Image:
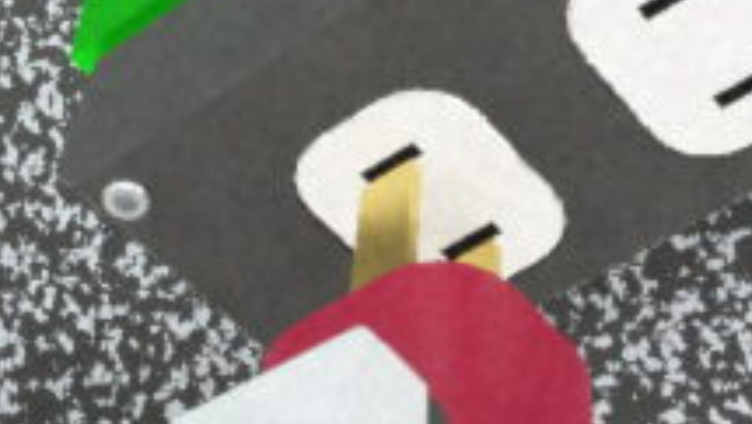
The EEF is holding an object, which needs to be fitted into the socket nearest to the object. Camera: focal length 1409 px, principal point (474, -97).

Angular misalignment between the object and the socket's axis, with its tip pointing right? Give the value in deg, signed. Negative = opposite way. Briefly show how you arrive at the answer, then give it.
Tip at (431, 216)
10 mm back along its center line: (429, 293)
If it were straight, that would be at (429, 293)
The difference has a component of 0.3 px right
At about 11.0 px/mm, that's 0.3 / 11.0 = 0.0 mm
Its tail end leans asin(0.0 / 10) = 0° that way
So: 0
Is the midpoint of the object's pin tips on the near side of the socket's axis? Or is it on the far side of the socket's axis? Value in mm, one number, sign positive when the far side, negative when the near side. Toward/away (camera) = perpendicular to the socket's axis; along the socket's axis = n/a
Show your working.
Tip at (431, 216), socket at (431, 203)
Gap along the axis ≈ 1.9 mm
Pushed straight in, it lands at (432, 203)
Its miss has a component of 0.4 px to the near side
Scale that way ≈ 7.69 px/mm
Offset = 0.4 / 7.69 = 0.1 mm
So: -0.1
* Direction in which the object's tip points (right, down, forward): [0.00, -0.51, 0.86]
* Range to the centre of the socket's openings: 14.2 cm
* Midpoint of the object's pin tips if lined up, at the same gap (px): (431, 217)
